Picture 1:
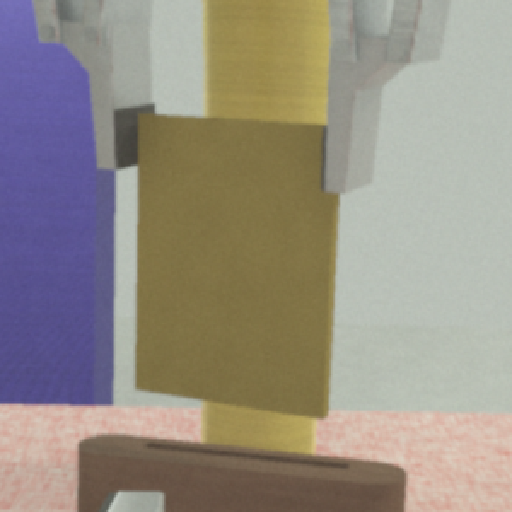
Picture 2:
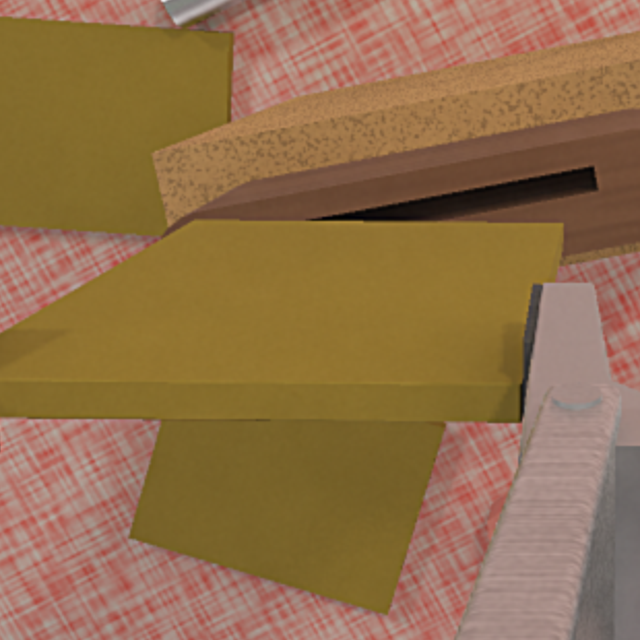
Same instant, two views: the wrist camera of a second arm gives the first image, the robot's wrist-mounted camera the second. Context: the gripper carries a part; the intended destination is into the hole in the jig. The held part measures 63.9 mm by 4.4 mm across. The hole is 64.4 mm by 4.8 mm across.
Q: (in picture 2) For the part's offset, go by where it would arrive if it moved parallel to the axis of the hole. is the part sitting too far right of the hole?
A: no
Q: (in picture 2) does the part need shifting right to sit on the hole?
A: yes
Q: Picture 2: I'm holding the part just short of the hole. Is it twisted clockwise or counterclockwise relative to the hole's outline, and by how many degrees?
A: Clockwise, 11 degrees.
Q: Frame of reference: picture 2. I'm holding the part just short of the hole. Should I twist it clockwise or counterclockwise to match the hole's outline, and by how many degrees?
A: Counterclockwise, 11 degrees.
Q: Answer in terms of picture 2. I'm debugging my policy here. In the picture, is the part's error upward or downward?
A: Downward
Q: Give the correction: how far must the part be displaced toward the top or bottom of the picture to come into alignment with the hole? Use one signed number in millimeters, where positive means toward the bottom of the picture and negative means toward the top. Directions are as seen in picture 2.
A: -1 mm
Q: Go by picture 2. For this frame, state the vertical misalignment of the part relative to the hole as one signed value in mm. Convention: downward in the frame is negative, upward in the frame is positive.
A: -1 mm
